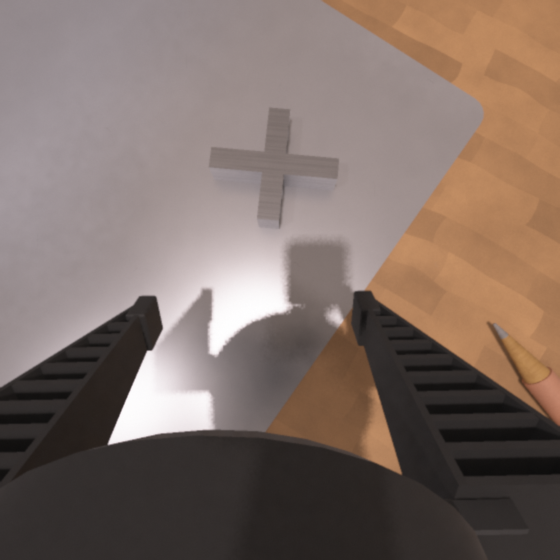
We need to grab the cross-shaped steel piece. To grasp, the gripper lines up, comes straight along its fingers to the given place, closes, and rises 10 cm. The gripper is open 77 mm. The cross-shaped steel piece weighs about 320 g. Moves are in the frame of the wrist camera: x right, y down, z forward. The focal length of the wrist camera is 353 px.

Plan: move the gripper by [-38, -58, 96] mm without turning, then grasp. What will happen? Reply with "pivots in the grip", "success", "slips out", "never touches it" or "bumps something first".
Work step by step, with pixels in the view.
Open fingertips: [152, 212] and [266, 209]
Their height above the table: 8 mm
Way in: a finger hits the cross-shaped steel piece at [276, 220].
Answer: bumps something first
